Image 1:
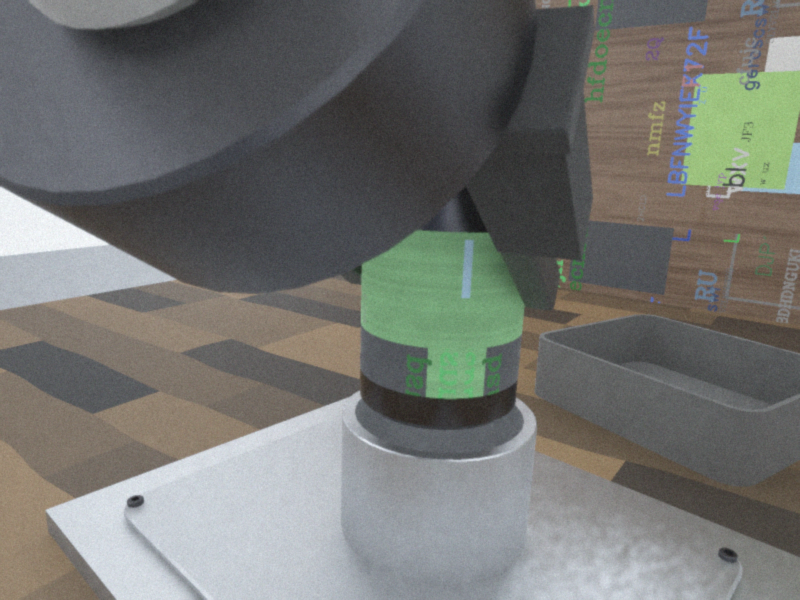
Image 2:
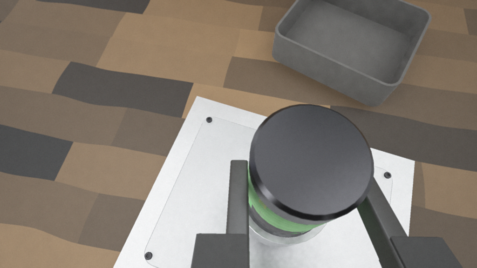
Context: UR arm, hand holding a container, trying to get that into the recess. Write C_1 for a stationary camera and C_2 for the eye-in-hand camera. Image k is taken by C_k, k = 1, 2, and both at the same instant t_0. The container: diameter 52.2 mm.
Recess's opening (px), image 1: x=438, y=411
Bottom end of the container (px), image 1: x=437, y=397
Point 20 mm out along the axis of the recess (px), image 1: x=441, y=356
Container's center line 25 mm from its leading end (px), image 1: x=440, y=326
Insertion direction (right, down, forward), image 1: [-0.03, 0.97, 0.24]
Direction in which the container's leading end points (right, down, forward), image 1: [-0.03, 0.97, 0.24]
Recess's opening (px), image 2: x=284, y=193
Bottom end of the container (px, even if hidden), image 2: x=285, y=193
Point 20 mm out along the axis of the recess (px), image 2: x=289, y=186
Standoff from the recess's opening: 6 mm
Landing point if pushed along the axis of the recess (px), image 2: x=284, y=195
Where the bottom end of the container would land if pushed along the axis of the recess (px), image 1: x=436, y=413

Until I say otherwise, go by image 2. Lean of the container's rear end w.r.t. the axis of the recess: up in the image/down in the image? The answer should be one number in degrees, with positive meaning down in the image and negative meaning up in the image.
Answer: 0
